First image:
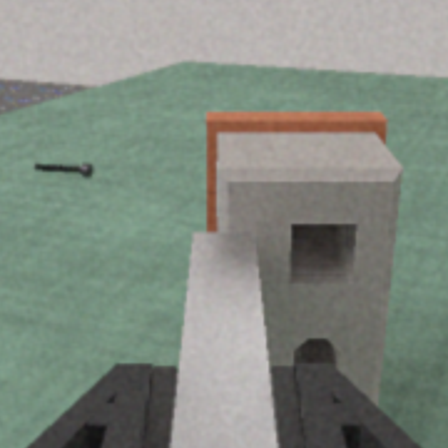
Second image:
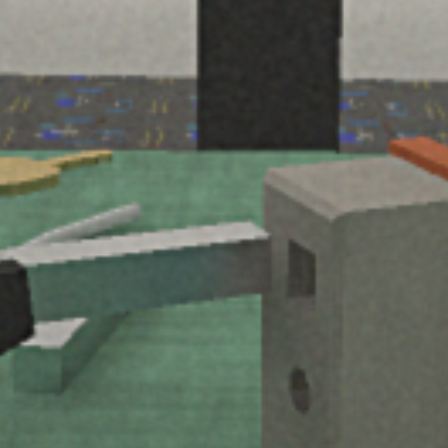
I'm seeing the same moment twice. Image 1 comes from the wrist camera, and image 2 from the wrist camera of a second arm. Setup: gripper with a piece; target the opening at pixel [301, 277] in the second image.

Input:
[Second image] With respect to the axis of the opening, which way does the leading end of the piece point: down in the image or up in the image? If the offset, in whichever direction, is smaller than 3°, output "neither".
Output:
neither
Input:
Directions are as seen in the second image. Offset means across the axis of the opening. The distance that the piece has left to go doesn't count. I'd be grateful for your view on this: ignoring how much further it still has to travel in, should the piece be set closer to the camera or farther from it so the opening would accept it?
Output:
closer
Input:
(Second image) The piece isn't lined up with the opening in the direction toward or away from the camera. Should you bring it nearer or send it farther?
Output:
Nearer
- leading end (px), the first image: (224, 260)
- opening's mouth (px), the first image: (322, 254)
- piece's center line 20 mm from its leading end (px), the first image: (224, 320)
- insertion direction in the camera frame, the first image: [0.00, -0.43, 0.90]
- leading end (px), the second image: (260, 256)
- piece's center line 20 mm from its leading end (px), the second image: (142, 271)
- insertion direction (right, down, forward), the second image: [0.88, -0.13, 0.45]
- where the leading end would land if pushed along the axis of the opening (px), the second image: (260, 256)
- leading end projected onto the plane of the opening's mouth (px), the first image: (224, 260)
